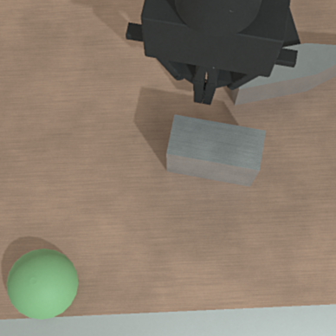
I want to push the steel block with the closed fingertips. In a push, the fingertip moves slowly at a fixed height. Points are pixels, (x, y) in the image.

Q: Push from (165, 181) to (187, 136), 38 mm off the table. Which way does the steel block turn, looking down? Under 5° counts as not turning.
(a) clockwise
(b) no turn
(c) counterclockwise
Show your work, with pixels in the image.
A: In the image, it goes mostly up.
The center of mass is at (213, 152). Projected to the push's height, it's at (215, 145).
The push's line passes left of the center of mass.
Pushing up, left of the center of mass, turns it clockwise.
Answer: a
